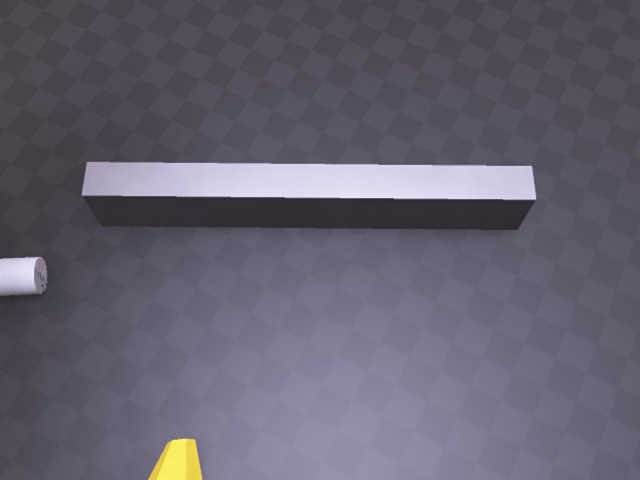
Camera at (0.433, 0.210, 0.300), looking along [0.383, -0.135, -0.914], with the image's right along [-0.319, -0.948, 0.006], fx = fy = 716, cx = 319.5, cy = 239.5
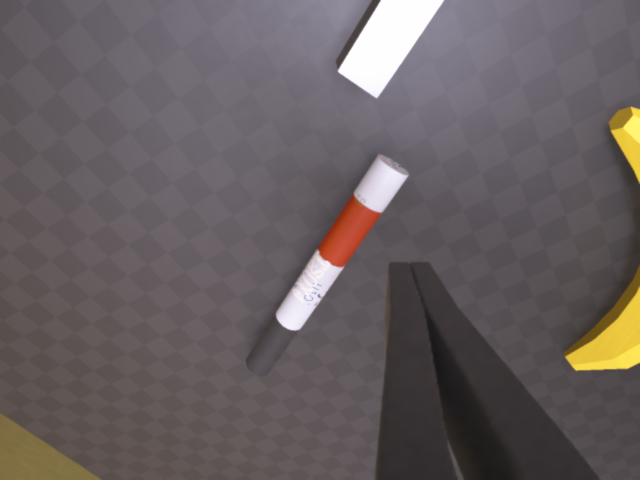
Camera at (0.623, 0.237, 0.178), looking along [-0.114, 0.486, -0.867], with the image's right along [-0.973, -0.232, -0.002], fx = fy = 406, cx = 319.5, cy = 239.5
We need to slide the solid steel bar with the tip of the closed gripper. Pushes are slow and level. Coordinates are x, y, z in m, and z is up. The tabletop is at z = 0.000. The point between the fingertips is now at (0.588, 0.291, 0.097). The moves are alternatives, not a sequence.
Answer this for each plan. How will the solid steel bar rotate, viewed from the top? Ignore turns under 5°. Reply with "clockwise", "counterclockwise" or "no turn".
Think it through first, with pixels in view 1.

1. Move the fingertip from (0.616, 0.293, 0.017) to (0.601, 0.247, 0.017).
Center of mass: (309, 197)
Path: (8, 195) to (117, 195)
The line of the push goes through the center of mass.
That leaves almost no lever to turn it.
Answer: no turn

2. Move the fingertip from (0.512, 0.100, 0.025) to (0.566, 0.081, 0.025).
Center of mass: (309, 197)
Path: (509, 267) to (496, 148)
Looking along the push, its line passes 0.083 m right of the center of mass.
Pushing on the right turns it counterclockwise.
Answer: counterclockwise
